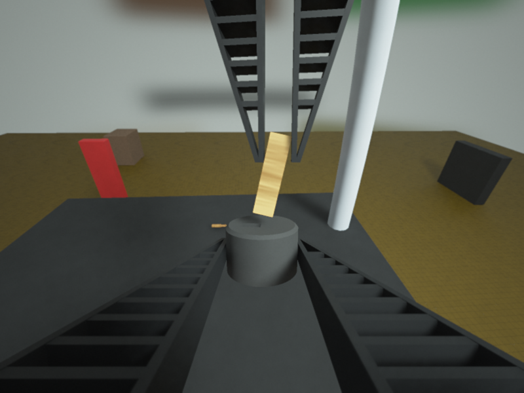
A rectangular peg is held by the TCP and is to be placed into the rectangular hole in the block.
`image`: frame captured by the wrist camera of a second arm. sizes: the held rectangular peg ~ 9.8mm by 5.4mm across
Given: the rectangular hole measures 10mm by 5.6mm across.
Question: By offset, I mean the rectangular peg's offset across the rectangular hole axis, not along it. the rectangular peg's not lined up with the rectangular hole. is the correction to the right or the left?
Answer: to the left

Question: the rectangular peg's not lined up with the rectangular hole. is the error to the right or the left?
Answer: to the right

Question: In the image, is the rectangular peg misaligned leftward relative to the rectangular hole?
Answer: No

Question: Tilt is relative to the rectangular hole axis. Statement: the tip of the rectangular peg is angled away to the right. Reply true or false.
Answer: false

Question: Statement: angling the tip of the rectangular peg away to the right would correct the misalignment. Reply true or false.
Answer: true
